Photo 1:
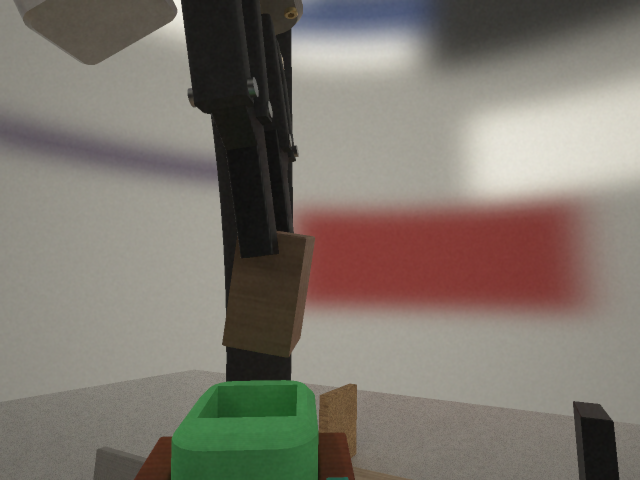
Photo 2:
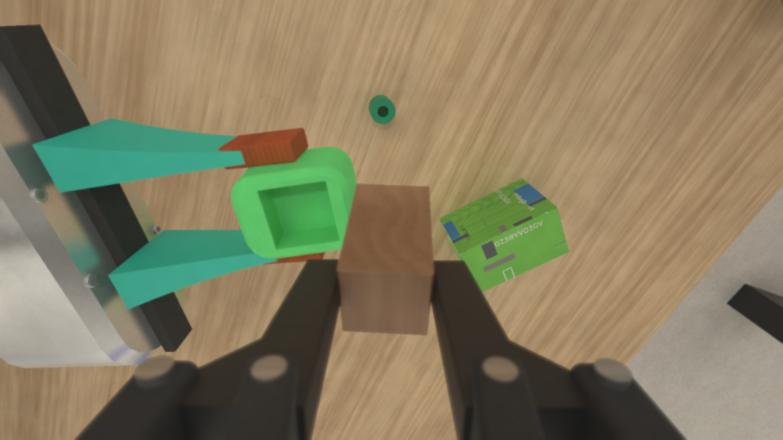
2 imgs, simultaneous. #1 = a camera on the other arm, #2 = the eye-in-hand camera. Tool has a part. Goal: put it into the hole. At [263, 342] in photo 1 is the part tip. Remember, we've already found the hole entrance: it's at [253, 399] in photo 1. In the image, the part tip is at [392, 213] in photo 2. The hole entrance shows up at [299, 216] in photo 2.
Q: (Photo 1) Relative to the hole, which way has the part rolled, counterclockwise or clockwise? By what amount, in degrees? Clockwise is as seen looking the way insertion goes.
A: clockwise, 9°
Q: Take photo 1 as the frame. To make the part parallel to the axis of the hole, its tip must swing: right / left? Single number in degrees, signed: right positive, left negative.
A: 7
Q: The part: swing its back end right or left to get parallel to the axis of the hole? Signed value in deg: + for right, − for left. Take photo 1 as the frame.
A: -7
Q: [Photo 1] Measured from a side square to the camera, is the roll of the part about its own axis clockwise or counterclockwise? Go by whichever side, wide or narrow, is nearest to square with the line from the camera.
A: clockwise
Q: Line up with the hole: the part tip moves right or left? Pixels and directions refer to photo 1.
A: left
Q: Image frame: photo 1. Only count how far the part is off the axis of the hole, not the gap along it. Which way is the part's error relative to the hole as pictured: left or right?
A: Right
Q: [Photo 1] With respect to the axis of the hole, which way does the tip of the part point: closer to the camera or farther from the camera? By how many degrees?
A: farther, 6°
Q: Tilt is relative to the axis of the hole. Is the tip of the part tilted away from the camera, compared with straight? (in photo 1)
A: Yes
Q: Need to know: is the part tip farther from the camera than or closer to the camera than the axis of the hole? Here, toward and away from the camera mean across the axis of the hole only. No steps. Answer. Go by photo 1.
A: farther
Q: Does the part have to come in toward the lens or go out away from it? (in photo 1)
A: in
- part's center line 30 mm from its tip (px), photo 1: [277, 249]
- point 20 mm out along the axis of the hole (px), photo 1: [253, 316]
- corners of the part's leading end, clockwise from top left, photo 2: [358, 184], [427, 186], [423, 240], [360, 238]
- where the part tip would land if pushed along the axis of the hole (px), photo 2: [391, 203]
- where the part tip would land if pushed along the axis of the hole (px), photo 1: [263, 366]
